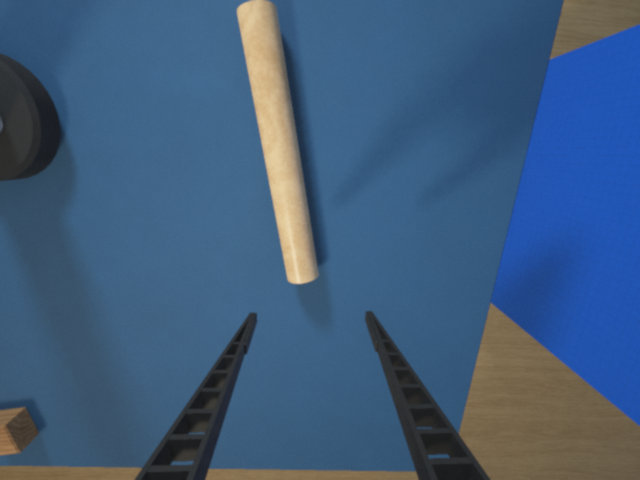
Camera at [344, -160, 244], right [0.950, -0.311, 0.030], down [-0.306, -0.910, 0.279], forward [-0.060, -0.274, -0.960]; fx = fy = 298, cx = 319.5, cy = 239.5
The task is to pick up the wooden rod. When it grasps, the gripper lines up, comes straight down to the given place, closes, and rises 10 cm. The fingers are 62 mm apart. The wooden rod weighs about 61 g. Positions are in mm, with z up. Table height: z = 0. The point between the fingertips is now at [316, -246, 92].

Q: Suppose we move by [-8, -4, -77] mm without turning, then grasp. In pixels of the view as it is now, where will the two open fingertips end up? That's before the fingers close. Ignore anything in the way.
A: [265, 275] and [340, 274]

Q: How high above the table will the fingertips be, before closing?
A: 15 mm

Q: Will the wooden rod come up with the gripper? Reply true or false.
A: true
